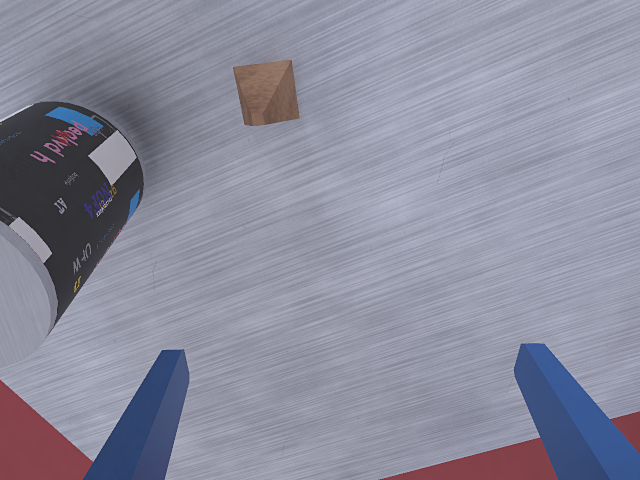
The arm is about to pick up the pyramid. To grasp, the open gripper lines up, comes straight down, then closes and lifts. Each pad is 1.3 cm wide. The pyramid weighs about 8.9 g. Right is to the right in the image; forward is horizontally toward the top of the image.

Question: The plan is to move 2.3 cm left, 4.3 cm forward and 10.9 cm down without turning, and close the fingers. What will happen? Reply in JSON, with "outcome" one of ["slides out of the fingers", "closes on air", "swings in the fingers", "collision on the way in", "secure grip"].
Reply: {"outcome": "secure grip"}
